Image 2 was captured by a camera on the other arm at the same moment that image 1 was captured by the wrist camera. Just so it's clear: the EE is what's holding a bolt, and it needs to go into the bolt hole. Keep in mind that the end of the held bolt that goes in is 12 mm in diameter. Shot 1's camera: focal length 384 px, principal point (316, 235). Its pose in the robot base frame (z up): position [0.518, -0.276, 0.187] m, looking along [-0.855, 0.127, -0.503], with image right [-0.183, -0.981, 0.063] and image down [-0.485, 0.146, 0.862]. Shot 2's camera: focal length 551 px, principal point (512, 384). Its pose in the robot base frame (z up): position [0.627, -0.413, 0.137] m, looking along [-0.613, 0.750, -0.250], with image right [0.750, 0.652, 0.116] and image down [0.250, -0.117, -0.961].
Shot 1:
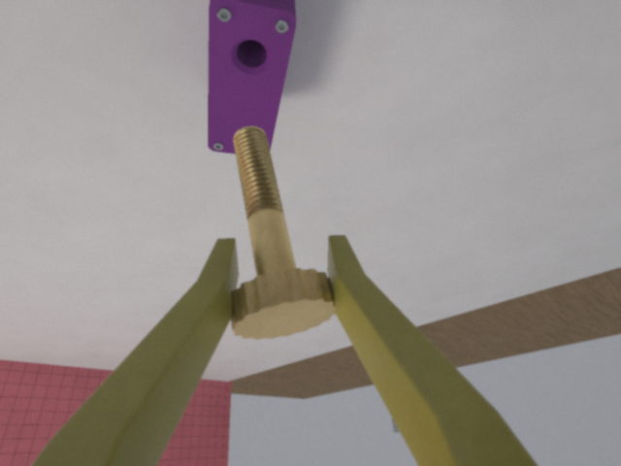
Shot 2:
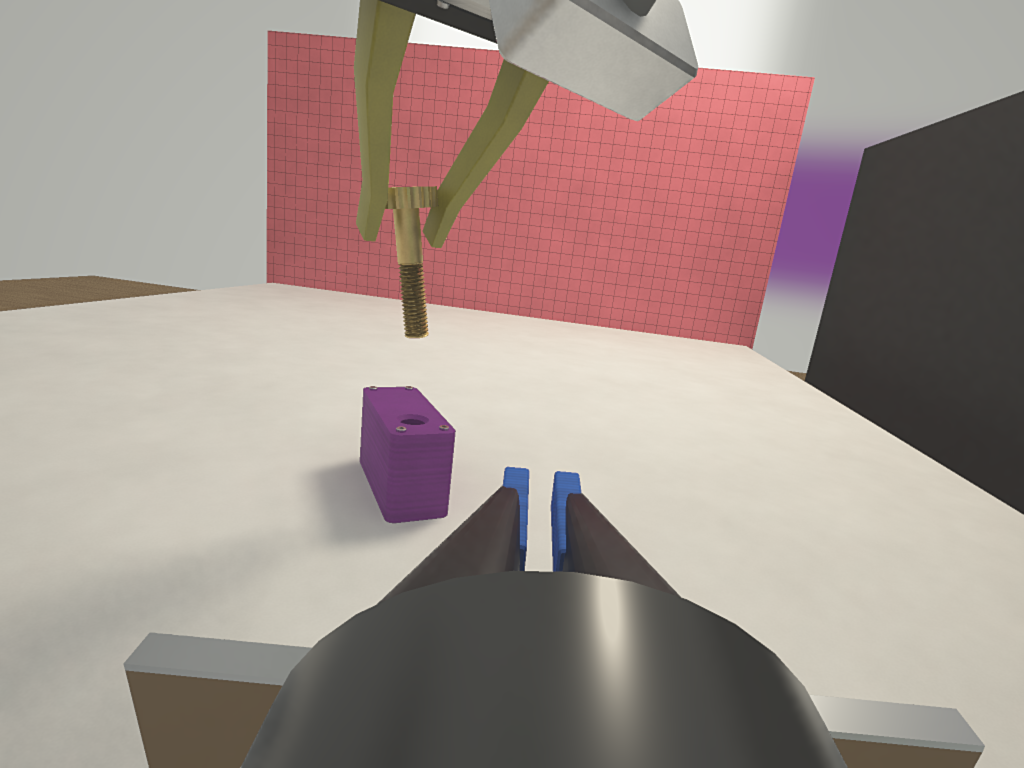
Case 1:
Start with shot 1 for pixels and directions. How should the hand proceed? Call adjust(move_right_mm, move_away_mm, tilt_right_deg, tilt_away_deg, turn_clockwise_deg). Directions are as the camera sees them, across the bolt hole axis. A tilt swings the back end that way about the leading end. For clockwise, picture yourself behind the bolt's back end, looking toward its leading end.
adjust(-0.4, -2.2, -10, 1, 0)
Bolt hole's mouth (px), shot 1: (251, 57)
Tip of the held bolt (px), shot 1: (249, 137)
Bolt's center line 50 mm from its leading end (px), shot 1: (274, 262)
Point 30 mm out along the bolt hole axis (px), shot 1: (249, 108)
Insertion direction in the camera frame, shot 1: [-0.06, -0.86, 0.50]
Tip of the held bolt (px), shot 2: (416, 335)
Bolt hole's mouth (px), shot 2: (412, 419)
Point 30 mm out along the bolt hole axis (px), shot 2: (417, 361)
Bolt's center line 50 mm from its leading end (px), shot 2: (407, 228)
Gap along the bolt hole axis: 42 mm
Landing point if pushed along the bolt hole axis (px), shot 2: (410, 418)
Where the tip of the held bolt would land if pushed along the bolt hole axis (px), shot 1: (252, 61)
